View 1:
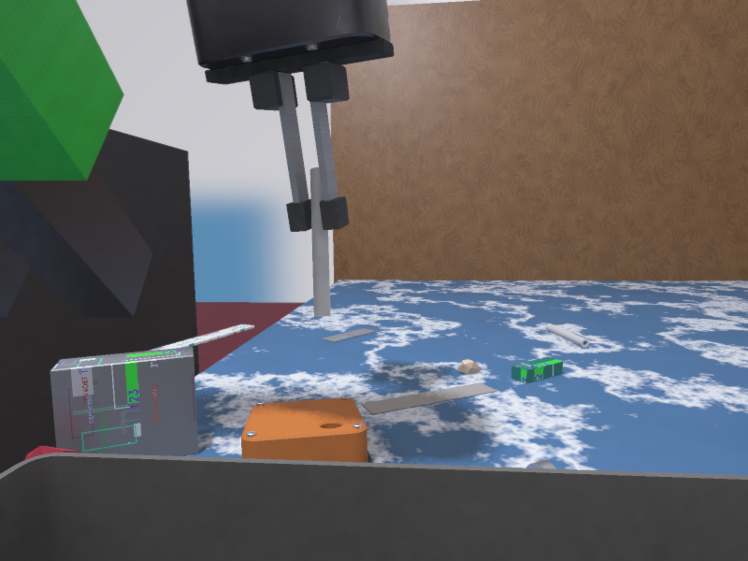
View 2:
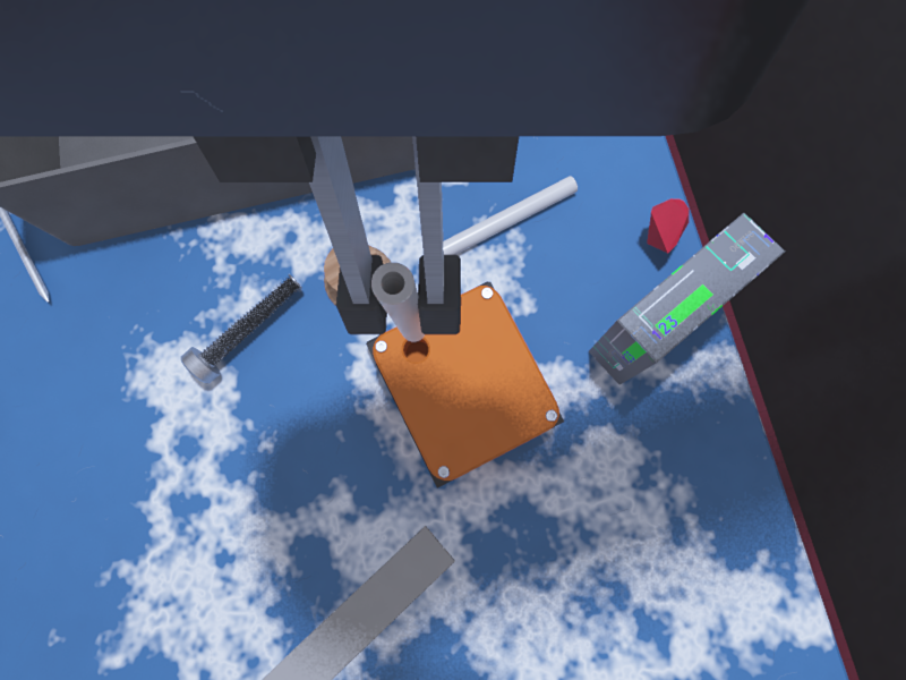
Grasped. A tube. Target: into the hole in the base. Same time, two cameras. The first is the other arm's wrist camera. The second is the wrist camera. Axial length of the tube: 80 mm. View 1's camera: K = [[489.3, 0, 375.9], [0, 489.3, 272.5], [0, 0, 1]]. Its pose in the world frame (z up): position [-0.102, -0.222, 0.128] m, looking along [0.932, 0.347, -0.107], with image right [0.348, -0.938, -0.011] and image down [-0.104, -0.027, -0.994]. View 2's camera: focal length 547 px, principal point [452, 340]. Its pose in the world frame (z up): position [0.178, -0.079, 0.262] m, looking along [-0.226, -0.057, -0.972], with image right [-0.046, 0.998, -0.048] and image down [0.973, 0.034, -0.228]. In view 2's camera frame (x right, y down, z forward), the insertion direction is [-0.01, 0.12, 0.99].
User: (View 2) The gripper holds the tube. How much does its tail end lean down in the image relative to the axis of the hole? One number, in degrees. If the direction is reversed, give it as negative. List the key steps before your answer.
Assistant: Leading end at [413, 329]
50 mm back along its center line: [403, 306]
If it were straight, that would be at [401, 302]
The difference has a component of 4.0 px down in the image
At about 3.78 px/mm, that's 4.0 / 3.78 = 1.1 mm
Its tail end leans asin(1.1 / 50) = 1° that way, so its leading end points up in the image
Answer: 1
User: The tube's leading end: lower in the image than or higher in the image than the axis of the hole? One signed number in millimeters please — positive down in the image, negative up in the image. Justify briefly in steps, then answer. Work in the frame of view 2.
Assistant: Leading end at [413, 329], hole at [415, 349]
Gap along the axis ≈ 58.6 mm
Pushed straight in, it lands at [421, 346]
Its miss has a component of 2.4 px up in the image
Scale that way ≈ 2.18 px/mm
Offset = 2.4 / 2.18 = 1.1 mm
Answer: -1.1
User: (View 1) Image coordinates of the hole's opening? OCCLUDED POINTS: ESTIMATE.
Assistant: [330, 424]
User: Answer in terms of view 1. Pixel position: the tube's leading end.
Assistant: [322, 316]
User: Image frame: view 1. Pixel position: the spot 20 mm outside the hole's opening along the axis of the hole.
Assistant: [329, 387]
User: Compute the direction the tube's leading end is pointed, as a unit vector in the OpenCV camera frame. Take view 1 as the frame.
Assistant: [0.03, 1.00, -0.04]
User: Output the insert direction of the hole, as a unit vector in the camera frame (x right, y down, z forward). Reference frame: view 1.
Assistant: [0.03, 1.00, -0.01]
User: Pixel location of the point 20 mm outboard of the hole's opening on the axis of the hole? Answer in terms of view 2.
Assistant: [413, 344]
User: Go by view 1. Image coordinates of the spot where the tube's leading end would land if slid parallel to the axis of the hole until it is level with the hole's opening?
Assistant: [325, 425]
